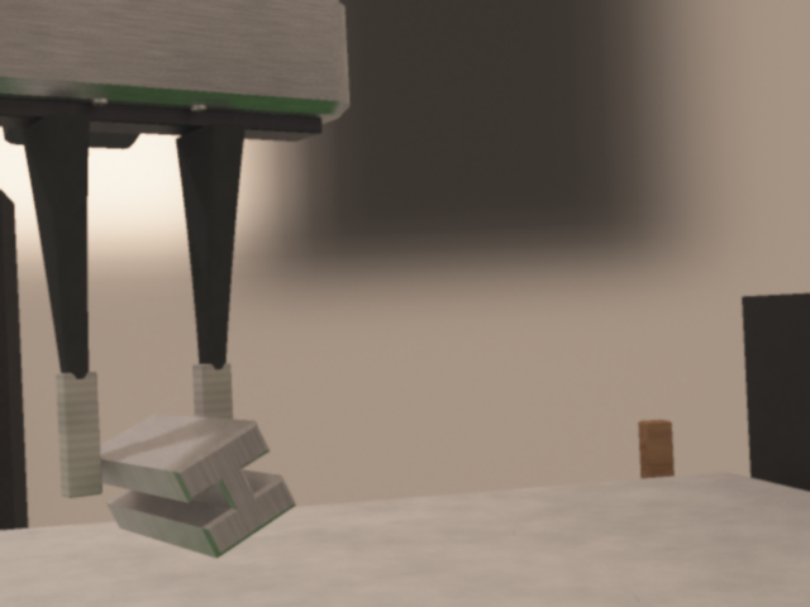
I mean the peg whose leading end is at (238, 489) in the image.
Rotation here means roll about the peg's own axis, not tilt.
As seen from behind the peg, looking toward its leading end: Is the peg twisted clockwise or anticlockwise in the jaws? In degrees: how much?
clockwise, 24.6 deg
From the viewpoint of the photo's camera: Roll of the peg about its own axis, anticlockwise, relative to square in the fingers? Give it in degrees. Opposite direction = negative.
24.6
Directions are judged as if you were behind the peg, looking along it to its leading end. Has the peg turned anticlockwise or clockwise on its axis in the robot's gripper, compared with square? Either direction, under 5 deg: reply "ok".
clockwise
